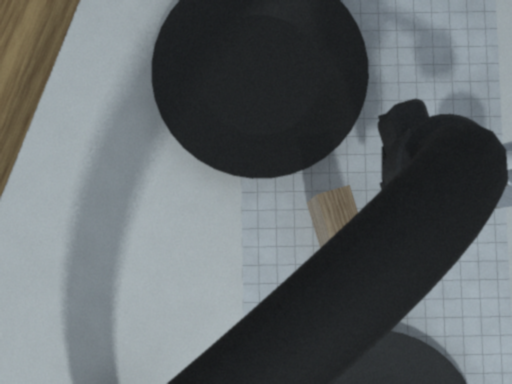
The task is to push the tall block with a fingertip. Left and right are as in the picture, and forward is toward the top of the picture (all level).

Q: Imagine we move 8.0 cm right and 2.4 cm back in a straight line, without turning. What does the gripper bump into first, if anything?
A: Nothing
